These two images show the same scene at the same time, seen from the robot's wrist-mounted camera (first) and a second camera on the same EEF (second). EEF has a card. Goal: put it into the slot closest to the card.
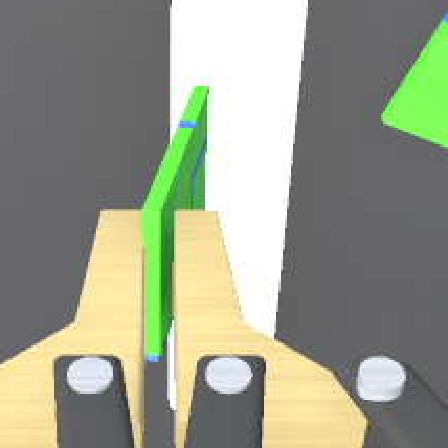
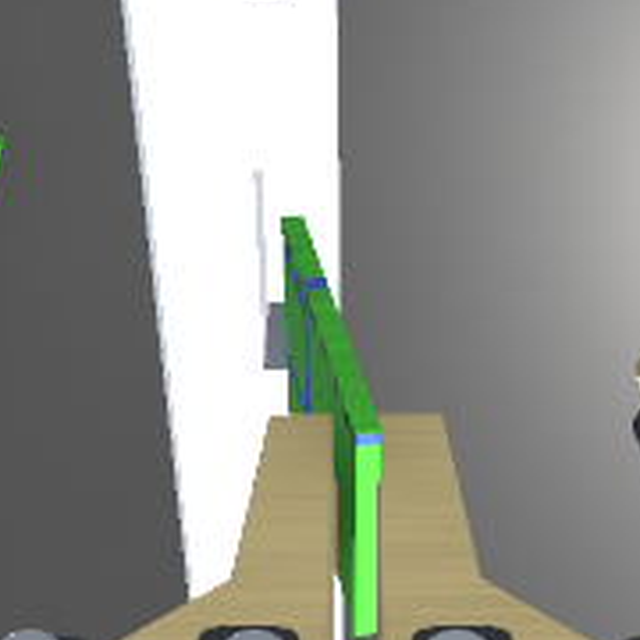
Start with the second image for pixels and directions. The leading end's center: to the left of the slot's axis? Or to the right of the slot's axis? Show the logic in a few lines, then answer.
Leading end at (295, 317), slot at (272, 274)
Gap along the axis ≈ 7.6 mm
Pushed straight in, it lands at (297, 274)
Its miss has a component of 24.6 px right
Scale that way ≈ 9.67 px/mm
Offset = 24.6 / 9.67 = 2.5 mm
Answer: Right
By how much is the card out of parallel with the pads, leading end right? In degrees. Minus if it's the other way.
-13
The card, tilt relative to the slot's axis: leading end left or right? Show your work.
Leading end at (295, 317)
30 mm back along its center line: (362, 524)
If it were straight, that would be at (283, 528)
The difference has a component of 78.1 px right
At about 11.88 px/mm, that's 78.1 / 11.88 = 6.6 mm
Its rear end leans asin(6.6 / 30) = 13° that way, so its leading end points left
Answer: Left
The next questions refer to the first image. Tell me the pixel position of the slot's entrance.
(214, 130)
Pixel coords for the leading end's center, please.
(199, 157)
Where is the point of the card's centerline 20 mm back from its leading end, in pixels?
(171, 234)
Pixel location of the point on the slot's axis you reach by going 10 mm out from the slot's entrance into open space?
(217, 165)
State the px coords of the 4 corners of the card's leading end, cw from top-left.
(194, 83), (209, 85), (204, 223), (191, 221)
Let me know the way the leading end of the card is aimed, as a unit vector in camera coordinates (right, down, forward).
[0.22, -0.59, 0.78]
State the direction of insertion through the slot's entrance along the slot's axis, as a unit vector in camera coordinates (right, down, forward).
[0.00, -0.61, 0.79]
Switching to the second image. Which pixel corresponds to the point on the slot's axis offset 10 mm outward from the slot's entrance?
(268, 332)
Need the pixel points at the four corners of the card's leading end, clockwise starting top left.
(280, 215), (302, 212), (308, 408), (288, 411)
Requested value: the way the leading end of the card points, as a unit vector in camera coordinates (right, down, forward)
[-0.22, -0.66, 0.72]
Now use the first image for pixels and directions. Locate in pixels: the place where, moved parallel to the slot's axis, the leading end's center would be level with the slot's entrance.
(198, 130)
